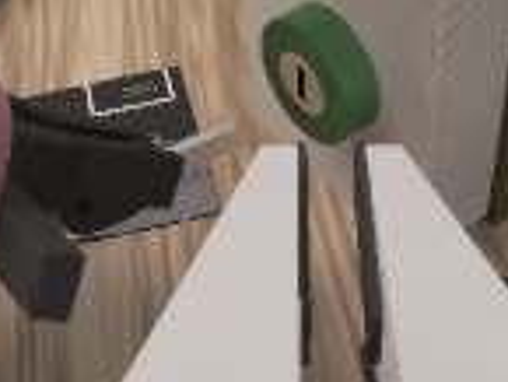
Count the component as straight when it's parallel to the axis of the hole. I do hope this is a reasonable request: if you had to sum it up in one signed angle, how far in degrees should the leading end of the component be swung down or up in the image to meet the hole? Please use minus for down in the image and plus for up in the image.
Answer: +6°
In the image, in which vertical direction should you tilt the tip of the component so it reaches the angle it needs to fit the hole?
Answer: Up
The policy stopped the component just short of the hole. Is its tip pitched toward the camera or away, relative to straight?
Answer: Its tip is pitched away from the camera.
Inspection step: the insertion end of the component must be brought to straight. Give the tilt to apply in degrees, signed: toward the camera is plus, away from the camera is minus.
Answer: 6°
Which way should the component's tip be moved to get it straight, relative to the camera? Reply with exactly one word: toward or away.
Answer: toward
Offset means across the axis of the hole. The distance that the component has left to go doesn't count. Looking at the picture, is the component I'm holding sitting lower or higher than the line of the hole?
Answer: lower
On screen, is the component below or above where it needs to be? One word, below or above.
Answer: below
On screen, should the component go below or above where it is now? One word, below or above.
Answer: above
